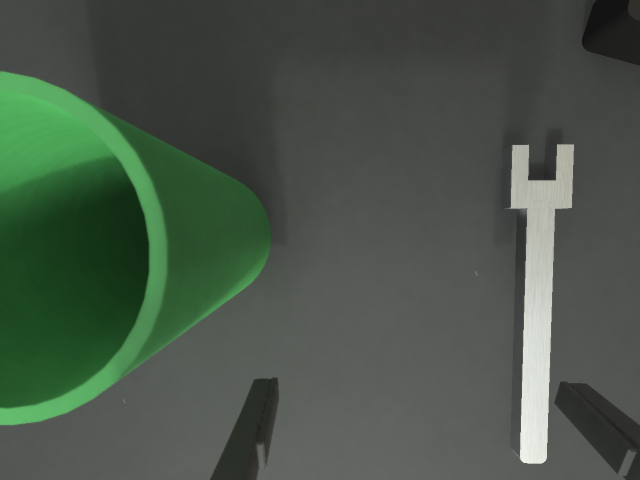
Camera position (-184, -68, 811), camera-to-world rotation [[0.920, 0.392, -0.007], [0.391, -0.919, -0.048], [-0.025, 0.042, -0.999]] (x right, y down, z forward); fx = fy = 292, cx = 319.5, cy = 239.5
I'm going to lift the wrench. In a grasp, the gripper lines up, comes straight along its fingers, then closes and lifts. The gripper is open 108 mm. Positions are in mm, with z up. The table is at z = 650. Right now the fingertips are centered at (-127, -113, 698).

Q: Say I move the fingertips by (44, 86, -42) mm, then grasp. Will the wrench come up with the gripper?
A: Yes.
